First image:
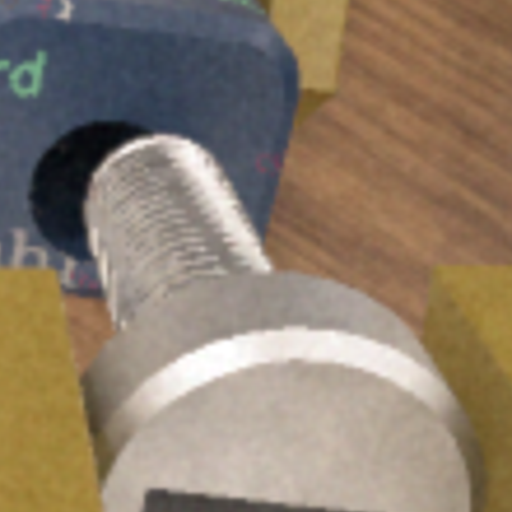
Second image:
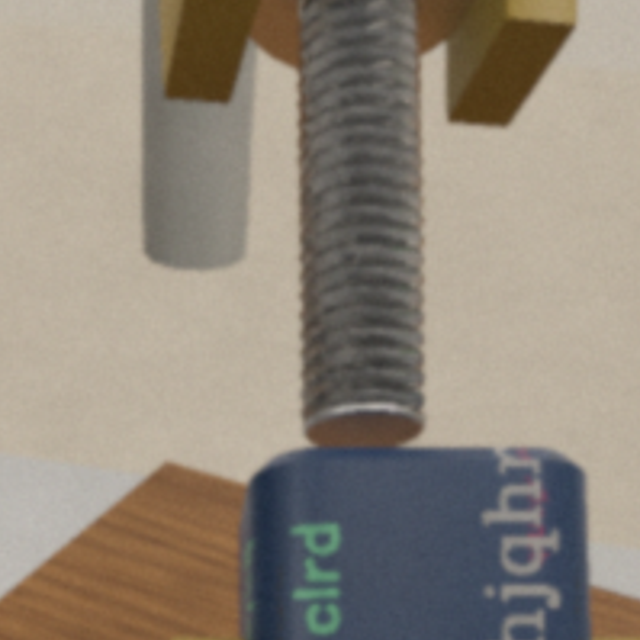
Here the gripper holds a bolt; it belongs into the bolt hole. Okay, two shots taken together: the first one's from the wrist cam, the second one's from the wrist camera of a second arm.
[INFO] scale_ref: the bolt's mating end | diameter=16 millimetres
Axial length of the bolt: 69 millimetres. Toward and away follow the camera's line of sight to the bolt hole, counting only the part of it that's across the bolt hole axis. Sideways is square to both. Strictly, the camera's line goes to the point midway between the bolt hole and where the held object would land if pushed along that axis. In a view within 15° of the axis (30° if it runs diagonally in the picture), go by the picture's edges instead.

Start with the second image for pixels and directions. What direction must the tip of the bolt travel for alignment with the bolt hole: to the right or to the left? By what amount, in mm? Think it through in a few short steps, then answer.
Tip at (363, 433), bolt hole at (396, 496)
Gap along the axis ≈ 7.4 mm
Pushed straight in, it lands at (364, 491)
Its miss has a component of 32.2 px to the left
Scale that way ≈ 8.05 px/mm
Offset = 32.2 / 8.05 = 4.0 mm
So: Right, 4.0 mm

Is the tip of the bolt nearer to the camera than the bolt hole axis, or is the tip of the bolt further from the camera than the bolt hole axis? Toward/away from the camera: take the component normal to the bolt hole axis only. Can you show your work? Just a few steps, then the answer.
The second image: tip at (363, 433), bolt hole at (396, 496)
The first image: tip at (156, 203), bolt hole at (105, 193)
Let g be the gap along the axis, d the offset away from the second image's camera, and s the offset to the right in the second image
s ≈ -4.0 mm
In the second image it looks 8.0 mm out along the axis: 0.96 g - 0.28 d = 8.0
In the first image it looks 2.6 mm out along the axis: 0.36 g + 0.76 d - 0.54 s = 2.6
Solving: g = 7.5 mm, d = -3.0 mm
So: Nearer

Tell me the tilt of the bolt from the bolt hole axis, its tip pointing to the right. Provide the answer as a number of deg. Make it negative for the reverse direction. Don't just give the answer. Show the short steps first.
Tip at (363, 433)
50 mm back along its center line: (358, 53)
If it were straight, that would be at (358, 56)
The difference has a component of 0.2 px to the left
At about 7.88 px/mm, that's 0.2 / 7.88 = 0.0 mm
Its back end leans asin(0.0 / 50) = 0° that way
So: 0

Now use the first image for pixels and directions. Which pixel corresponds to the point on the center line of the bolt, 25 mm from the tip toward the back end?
(191, 292)

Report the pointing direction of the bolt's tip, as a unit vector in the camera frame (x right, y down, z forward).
[0.02, -0.45, 0.89]

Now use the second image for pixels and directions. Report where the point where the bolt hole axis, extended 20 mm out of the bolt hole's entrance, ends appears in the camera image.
(394, 344)

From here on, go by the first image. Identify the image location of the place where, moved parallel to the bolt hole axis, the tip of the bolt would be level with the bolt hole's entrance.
(148, 179)
